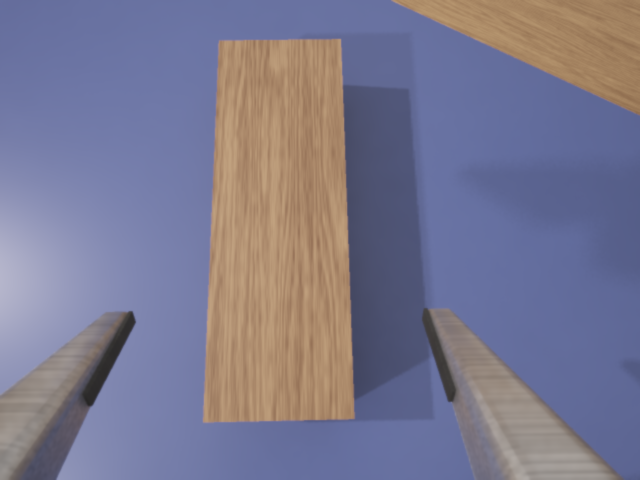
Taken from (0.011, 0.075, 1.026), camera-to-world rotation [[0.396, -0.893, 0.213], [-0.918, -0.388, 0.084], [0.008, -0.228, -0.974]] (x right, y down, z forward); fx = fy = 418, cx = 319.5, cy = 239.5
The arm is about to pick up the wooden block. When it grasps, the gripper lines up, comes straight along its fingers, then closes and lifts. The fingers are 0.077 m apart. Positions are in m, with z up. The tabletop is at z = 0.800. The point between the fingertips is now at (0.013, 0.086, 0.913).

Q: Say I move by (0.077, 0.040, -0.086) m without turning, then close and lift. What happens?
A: It's held firmly, and lifts cleanly.
